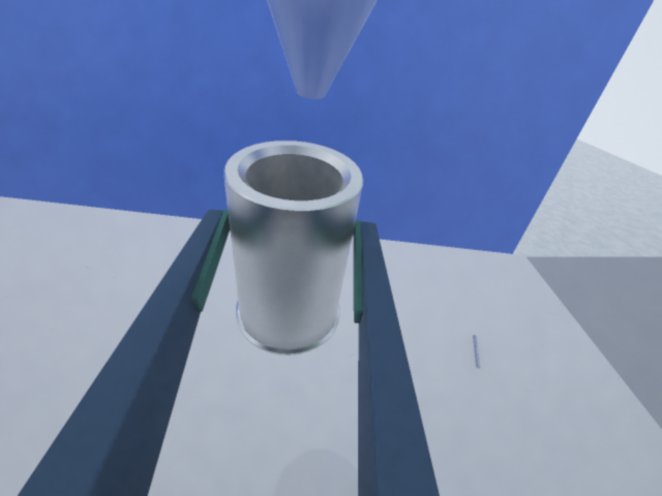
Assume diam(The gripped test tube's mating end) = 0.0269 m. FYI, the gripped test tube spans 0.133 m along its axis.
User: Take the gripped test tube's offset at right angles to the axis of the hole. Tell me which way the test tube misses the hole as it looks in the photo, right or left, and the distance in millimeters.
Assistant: Right, 2.8 millimeters

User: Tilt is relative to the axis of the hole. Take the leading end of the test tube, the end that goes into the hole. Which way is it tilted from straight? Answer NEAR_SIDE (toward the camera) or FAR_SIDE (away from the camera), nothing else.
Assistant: FAR_SIDE
